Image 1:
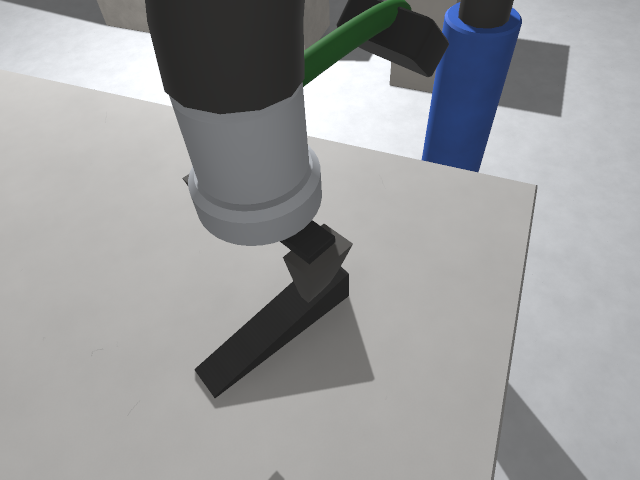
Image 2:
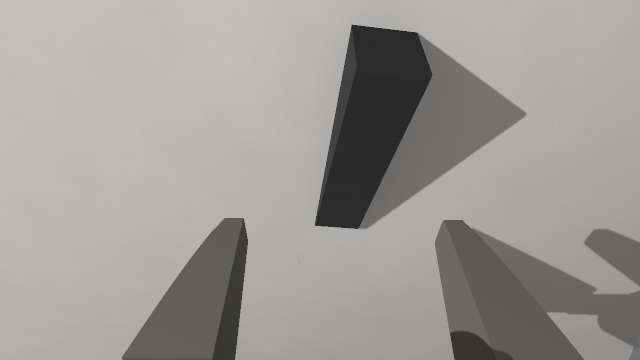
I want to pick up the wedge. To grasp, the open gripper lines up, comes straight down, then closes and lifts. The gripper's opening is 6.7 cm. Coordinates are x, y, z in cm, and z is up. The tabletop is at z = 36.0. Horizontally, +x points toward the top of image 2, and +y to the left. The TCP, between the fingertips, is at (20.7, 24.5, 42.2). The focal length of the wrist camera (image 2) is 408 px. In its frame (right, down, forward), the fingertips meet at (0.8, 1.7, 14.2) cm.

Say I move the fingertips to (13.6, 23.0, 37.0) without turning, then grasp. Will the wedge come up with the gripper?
No

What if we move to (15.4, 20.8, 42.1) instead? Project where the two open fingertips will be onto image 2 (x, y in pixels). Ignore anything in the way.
(345, 302) and (496, 303)

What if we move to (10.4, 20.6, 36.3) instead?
(341, 254) and (448, 255)

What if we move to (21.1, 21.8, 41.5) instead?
(323, 206) and (513, 208)

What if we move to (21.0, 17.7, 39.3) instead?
(428, 166) and (597, 168)
